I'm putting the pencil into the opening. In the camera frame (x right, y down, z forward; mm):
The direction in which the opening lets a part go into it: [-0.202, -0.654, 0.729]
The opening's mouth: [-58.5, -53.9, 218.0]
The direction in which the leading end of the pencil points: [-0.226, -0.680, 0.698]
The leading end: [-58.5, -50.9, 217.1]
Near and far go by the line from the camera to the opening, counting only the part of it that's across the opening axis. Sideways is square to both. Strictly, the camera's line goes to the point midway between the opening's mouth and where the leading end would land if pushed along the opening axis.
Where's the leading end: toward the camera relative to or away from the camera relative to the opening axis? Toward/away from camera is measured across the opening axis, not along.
Away
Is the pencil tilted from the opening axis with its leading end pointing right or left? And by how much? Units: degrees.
Left, 2 degrees
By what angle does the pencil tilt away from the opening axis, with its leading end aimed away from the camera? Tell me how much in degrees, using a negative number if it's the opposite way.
-2
